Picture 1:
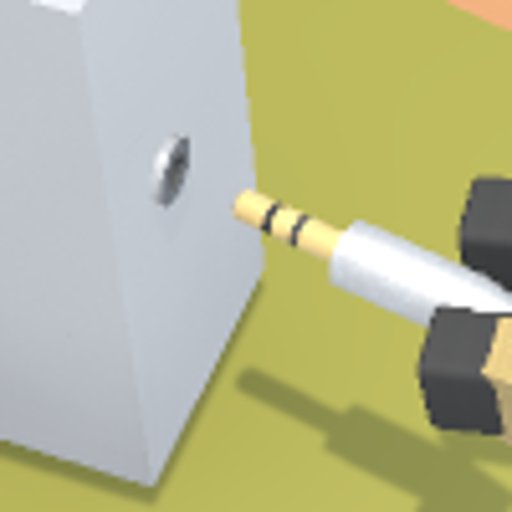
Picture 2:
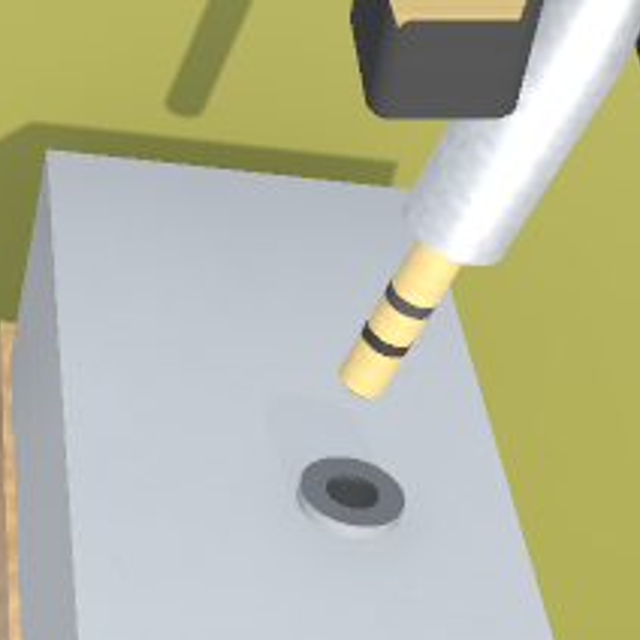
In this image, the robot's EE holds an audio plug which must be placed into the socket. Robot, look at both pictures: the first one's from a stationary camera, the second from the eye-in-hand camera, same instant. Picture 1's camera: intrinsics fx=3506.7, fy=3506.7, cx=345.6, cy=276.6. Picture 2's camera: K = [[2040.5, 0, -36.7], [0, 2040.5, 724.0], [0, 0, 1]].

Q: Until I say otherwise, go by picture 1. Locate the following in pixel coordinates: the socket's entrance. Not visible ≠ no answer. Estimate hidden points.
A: [175, 171]
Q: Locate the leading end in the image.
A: [239, 202]
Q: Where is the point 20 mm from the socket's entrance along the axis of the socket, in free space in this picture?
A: [349, 222]
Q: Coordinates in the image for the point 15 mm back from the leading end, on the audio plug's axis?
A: [356, 256]
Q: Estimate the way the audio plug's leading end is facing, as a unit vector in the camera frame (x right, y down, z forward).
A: [-0.84, -0.39, 0.39]
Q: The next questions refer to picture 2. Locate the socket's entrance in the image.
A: [352, 491]
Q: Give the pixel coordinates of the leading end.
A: [357, 385]
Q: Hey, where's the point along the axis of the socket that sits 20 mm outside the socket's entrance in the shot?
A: [432, 256]
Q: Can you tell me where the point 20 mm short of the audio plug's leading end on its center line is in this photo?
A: [498, 154]
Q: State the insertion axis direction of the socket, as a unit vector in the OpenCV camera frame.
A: [-0.13, 0.68, 0.72]
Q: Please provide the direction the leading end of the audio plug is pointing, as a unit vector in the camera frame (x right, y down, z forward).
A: [-0.31, 0.62, 0.72]
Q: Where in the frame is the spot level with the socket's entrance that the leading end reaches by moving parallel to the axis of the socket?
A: [333, 458]
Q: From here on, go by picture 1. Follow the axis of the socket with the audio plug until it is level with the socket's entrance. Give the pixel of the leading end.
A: [181, 185]
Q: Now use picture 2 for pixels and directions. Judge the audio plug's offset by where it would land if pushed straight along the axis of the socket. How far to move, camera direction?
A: 3 mm toward the camera.
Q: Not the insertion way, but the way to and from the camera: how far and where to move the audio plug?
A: 3 mm closer to the camera
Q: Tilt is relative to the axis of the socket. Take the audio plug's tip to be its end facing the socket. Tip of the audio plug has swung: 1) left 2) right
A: 1
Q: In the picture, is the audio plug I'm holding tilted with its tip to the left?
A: Yes
